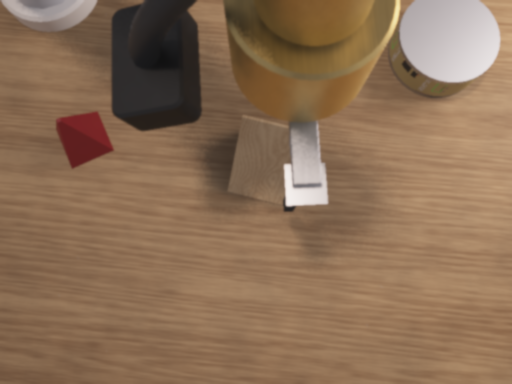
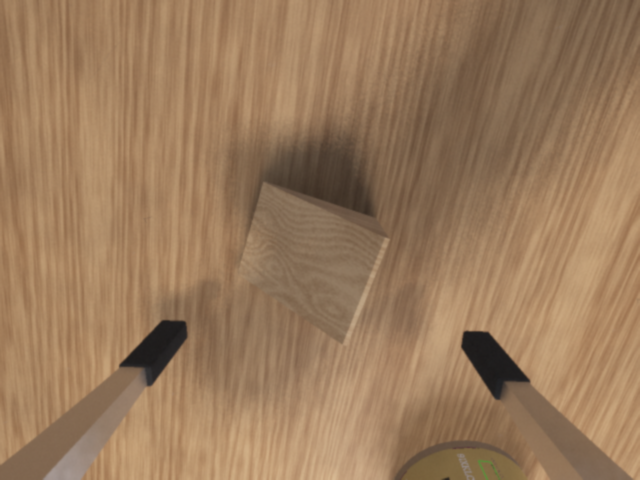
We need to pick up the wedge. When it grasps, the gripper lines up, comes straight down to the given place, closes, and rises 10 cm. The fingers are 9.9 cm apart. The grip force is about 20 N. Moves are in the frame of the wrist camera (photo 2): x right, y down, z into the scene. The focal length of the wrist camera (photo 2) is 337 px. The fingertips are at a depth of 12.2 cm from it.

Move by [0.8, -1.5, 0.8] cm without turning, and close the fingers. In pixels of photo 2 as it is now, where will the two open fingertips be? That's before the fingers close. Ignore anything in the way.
[217, 284] and [474, 293]

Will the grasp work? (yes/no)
no
